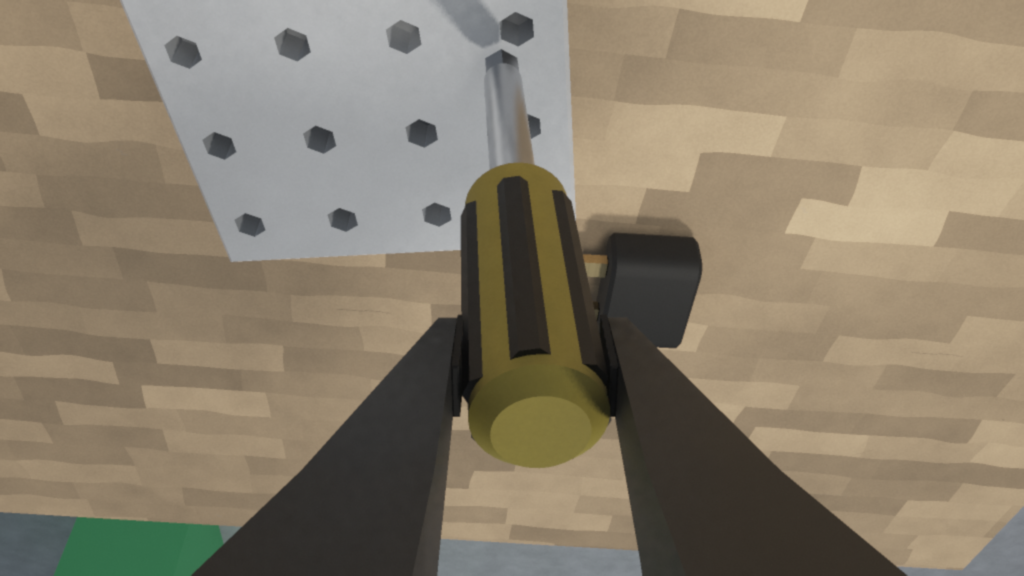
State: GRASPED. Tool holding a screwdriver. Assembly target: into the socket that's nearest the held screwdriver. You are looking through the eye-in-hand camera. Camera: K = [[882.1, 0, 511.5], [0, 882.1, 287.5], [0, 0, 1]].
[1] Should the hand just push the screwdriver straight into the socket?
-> No. Swing the screwdriver's back end 3 degrees to the left and 9 degrees further from the camera, pivoting on its tip. Turn it 5 degrees anticlockwise, as seen from its back end. Shift the screwdriver 3.8 mm to the right and 5.2 mm nearer to the camera. Then slide it straight in.
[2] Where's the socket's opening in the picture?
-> (516, 29)
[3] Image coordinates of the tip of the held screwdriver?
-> (501, 65)
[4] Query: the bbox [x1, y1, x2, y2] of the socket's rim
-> [499, 12, 534, 45]
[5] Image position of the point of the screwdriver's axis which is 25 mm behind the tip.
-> (505, 107)
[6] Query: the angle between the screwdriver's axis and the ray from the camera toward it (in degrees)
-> 22
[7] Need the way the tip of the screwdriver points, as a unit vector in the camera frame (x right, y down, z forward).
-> [-0.05, -0.59, 0.80]
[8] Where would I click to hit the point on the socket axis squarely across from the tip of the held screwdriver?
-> (516, 48)
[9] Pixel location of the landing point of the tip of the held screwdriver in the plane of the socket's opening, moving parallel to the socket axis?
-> (501, 46)
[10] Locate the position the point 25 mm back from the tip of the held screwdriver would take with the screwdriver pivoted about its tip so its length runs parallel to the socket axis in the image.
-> (498, 122)
